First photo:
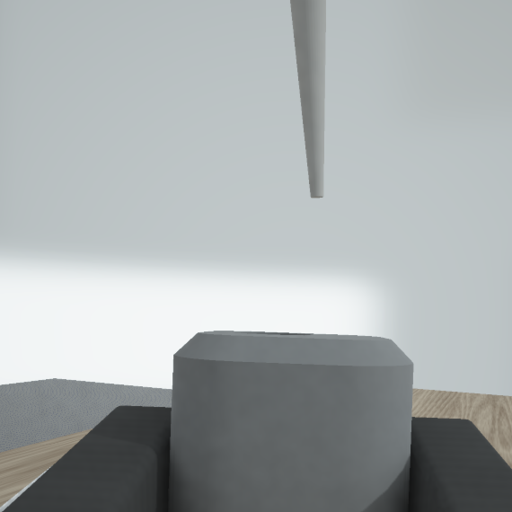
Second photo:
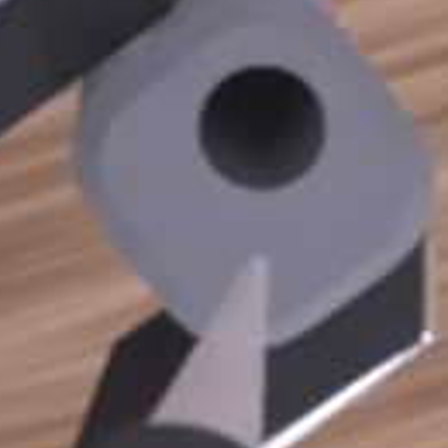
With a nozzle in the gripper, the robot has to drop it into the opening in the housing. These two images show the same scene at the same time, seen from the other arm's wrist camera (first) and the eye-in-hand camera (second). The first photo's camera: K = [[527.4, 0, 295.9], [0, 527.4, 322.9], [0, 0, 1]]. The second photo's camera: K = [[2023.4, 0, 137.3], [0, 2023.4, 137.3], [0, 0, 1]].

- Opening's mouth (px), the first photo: [272, 333]
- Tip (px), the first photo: [317, 197]
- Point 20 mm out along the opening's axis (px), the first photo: [279, 157]
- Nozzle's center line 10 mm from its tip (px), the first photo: [312, 98]
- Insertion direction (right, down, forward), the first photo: [-0.04, 1.00, 0.01]
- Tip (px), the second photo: [257, 266]
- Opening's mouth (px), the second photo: [262, 128]
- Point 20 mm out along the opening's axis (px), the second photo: [280, 188]
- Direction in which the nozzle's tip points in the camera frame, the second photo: [0.13, -0.18, 0.97]
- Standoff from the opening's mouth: 14.5 mm
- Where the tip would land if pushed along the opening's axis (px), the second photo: [246, 215]
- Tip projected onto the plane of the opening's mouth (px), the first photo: [312, 336]

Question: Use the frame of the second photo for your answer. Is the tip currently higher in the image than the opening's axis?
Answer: No

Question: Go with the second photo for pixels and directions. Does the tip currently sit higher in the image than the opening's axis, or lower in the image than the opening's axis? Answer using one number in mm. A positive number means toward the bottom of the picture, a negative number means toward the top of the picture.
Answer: 6.4

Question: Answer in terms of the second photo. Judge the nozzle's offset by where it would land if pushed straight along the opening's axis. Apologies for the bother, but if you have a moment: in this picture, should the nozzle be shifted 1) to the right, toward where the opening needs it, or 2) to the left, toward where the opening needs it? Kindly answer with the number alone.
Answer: 1

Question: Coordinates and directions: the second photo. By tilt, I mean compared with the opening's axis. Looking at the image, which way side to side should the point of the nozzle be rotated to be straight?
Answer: Left

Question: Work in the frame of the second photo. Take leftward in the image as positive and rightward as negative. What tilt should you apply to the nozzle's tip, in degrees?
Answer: 7°

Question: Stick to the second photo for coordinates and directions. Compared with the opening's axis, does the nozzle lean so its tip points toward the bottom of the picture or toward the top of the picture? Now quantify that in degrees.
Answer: 0 degrees

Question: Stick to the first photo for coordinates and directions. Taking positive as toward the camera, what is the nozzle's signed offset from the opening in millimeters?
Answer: +4.9 mm

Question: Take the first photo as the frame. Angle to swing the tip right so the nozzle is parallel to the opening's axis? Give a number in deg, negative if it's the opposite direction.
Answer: -5
